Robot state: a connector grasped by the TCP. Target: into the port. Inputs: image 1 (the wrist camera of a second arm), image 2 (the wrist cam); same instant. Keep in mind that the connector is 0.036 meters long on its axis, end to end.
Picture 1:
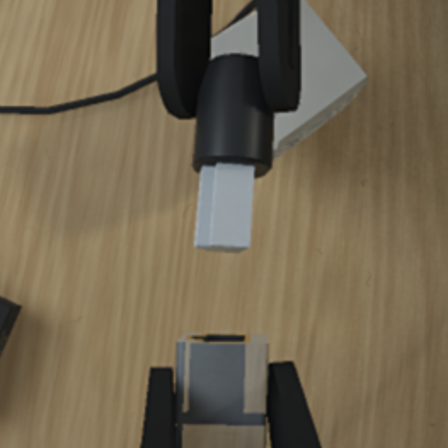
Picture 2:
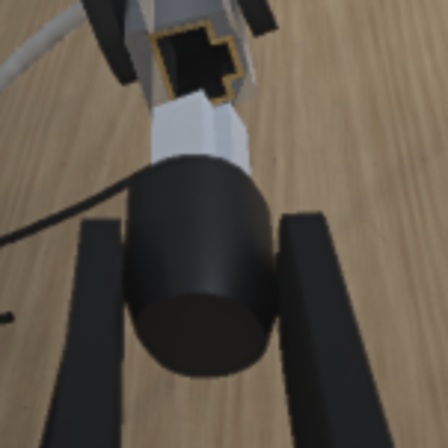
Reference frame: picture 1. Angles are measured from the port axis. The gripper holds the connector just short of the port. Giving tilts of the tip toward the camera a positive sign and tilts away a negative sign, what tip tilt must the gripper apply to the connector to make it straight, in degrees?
-4°

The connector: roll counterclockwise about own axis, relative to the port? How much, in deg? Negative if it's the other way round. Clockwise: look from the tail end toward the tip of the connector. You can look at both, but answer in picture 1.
10

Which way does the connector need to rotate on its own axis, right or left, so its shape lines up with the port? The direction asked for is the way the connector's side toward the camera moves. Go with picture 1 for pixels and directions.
Left

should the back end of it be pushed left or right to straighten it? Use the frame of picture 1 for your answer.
left
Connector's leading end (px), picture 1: (225, 249)
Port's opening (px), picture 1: (224, 338)
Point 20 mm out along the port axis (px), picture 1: (227, 230)
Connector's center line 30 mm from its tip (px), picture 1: (236, 95)
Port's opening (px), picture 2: (191, 67)
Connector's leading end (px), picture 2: (197, 129)
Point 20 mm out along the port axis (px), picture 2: (197, 145)
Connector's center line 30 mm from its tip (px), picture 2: (201, 298)
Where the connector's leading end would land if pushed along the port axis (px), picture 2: (192, 67)
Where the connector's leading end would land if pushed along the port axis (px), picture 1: (223, 338)

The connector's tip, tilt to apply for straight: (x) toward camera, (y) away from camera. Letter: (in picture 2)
y
